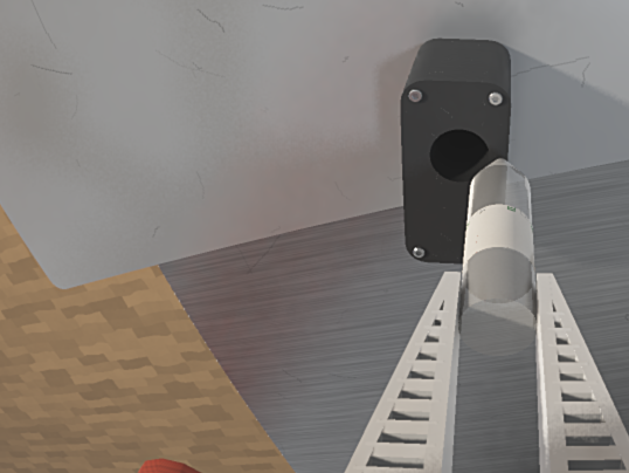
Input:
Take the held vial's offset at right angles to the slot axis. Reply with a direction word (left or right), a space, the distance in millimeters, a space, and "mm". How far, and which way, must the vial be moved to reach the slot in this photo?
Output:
left 14.8 mm

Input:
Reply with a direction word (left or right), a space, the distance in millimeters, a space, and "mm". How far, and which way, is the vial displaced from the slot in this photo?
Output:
right 14.8 mm

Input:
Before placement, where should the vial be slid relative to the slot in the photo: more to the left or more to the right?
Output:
It should be slid more to the left.
